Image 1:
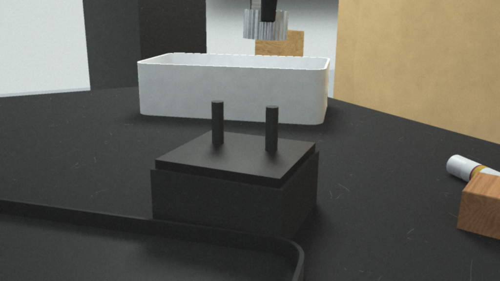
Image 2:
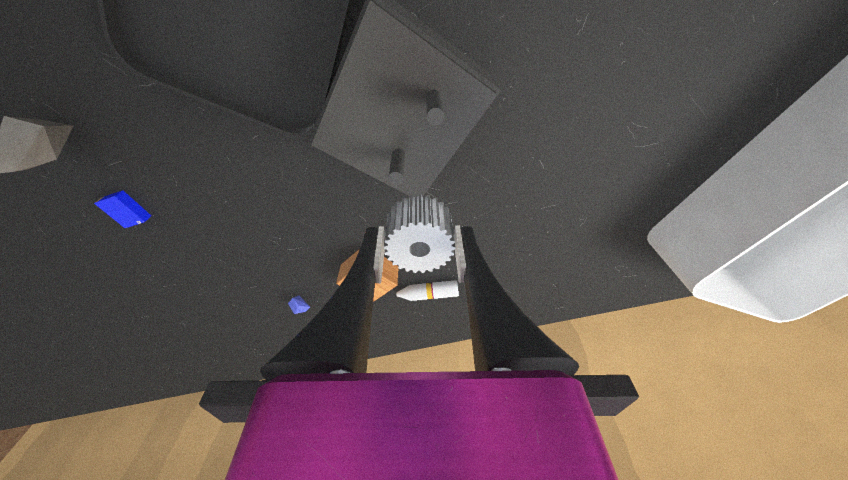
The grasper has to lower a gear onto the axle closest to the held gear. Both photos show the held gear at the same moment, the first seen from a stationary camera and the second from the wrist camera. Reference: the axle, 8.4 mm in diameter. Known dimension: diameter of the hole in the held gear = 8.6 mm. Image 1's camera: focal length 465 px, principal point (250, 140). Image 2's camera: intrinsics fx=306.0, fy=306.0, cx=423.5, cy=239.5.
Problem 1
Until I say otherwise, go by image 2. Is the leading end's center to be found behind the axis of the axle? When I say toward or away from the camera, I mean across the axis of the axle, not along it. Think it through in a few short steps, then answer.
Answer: Image 2: leading end at (419, 220), axle at (395, 178)
Image 1: leading end at (264, 38), axle at (272, 106)
Let g be the gap along the axis, d the offset away from image 2's camera, and s the offset to the right in image 2
s ≈ 12.8 mm
In image 2 it looks 17.0 mm out along the axis: 0.5 g + 0.86 d - 0.06 s = 17.0
In image 1 it looks 44.2 mm out along the axis: 0.98 g + 0.03 d + 0.21 s = 44.2
Solving: g = 42.5 mm, d = -4.0 mm
=> no
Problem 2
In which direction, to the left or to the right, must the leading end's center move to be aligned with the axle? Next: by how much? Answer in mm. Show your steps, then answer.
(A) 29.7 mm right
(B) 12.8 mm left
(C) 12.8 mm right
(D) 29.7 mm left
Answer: Leading end at (419, 220), axle at (395, 178)
Gap along the axis ≈ 42.6 mm
Pushed straight on, it lands at (419, 173)
Its miss has a component of 23.1 px to the right
Scale that way ≈ 1.81 px/mm
Offset = 23.1 / 1.81 = 12.8 mm
=> B
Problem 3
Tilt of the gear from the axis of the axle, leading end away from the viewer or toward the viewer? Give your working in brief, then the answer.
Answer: Leading end at (419, 220)
10 mm back along its center line: (419, 236)
If it were straight, that would be at (419, 235)
The difference has a component of 0.7 px away from the viewer
At about 1.81 px/mm, that's 0.7 / 1.81 = 0.4 mm
Its tail end leans asin(0.4 / 10) = 2° that way, so its leading end points toward the viewer
=> toward
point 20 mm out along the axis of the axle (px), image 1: (272, 76)
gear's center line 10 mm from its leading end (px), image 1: (265, 23)
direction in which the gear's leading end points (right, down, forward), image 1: [-0.05, 0.96, 0.27]
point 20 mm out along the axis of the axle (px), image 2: (393, 198)
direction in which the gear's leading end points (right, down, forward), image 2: [-0.02, -0.69, 0.73]
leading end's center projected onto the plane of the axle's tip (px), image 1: (263, 102)
